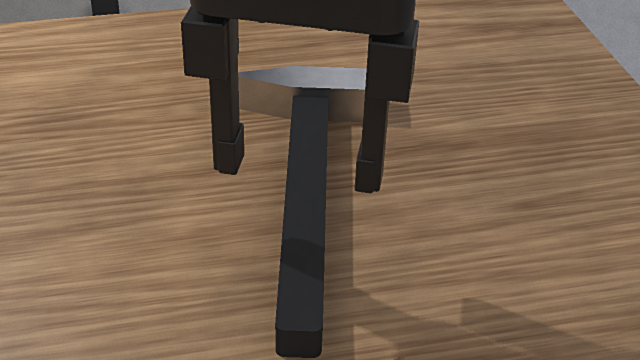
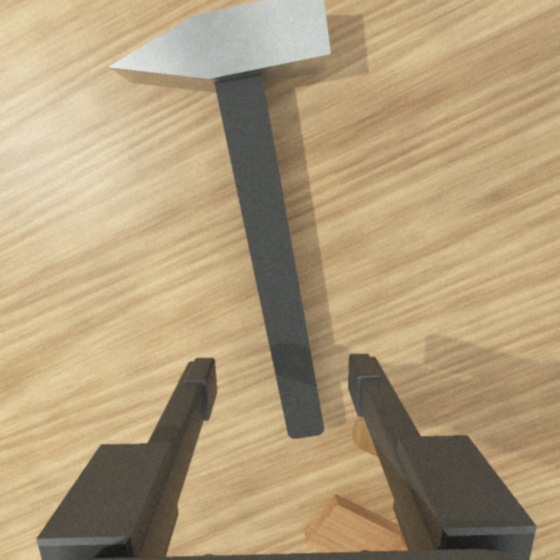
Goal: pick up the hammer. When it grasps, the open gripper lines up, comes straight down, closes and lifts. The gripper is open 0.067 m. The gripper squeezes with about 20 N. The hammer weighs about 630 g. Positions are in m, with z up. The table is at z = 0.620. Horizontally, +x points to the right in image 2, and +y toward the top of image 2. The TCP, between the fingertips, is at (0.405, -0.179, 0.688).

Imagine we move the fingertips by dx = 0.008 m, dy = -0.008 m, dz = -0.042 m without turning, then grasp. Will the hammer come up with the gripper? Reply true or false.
false

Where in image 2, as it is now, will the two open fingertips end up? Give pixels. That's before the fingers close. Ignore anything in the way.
(241, 351) and (346, 348)

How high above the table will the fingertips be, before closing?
0.025 m

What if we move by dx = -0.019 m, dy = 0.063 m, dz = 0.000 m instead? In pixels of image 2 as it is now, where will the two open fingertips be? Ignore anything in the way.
(168, 253) and (313, 249)

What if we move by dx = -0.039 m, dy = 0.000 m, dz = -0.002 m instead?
(142, 374) and (272, 370)

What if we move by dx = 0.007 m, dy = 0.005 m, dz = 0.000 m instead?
(230, 366) and (362, 363)
